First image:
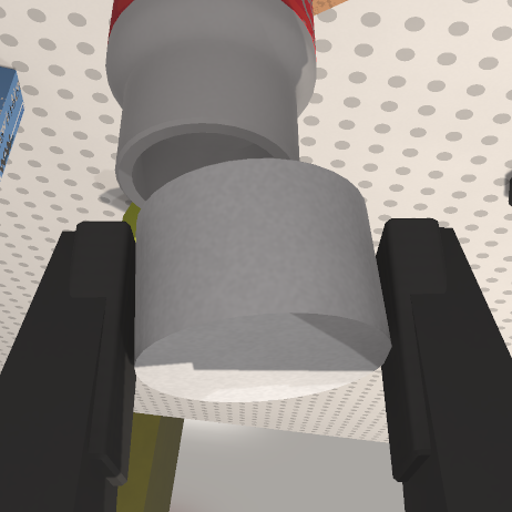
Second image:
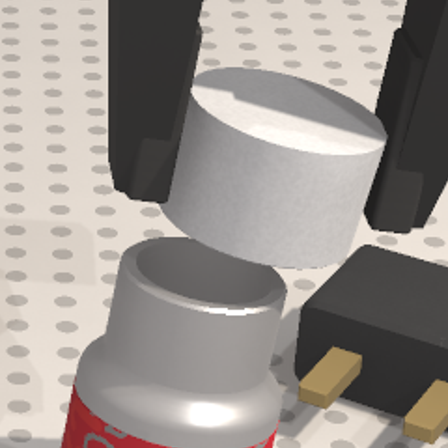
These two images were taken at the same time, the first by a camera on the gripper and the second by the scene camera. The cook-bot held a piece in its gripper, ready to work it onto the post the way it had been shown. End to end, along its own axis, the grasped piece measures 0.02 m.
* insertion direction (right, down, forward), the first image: [-0.01, -0.86, 0.51]
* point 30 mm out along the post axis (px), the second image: [241, 103]
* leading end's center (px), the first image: [252, 225]
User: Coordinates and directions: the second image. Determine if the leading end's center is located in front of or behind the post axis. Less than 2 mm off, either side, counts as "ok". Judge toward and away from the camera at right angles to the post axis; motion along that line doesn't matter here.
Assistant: behind
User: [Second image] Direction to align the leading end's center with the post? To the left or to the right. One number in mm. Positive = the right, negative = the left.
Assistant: -5.9
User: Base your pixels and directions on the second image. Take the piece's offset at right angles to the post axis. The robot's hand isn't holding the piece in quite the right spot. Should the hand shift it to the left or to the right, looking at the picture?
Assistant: It should shift it to the left.
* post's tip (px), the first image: [208, 181]
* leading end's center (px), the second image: [253, 222]
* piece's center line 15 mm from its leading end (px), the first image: [260, 324]
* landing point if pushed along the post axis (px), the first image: [252, 172]
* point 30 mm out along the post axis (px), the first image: [201, 374]
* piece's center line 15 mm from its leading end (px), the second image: [278, 139]
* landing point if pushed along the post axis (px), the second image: [241, 271]
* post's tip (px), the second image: [204, 272]
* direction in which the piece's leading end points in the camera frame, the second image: [-0.18, 0.87, 0.45]
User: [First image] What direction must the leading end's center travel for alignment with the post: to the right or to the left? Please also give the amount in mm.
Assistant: 6.4 mm left
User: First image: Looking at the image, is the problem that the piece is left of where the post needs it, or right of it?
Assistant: It's right of it.
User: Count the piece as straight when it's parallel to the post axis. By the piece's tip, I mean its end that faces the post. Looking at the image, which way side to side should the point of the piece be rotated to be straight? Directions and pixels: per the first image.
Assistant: Right
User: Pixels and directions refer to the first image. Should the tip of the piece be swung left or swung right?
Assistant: It should be swung right.
